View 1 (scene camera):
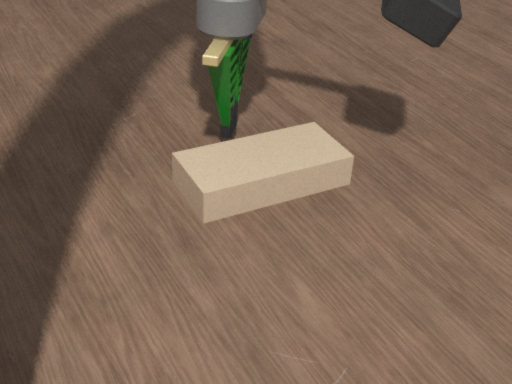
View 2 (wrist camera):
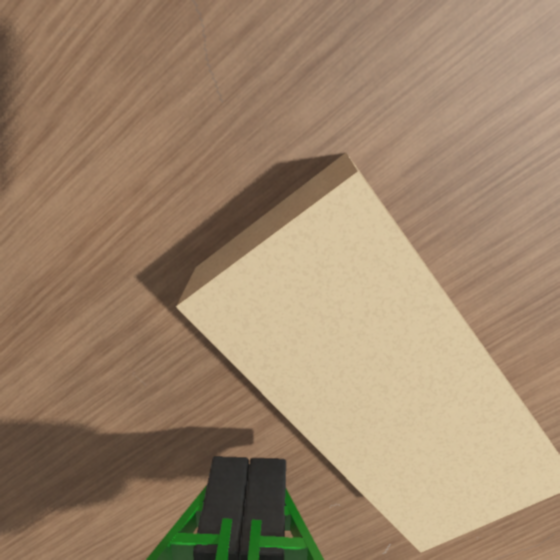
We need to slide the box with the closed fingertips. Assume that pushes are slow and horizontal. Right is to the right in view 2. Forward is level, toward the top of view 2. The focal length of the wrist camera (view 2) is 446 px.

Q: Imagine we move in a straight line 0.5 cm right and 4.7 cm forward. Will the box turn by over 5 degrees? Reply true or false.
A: true
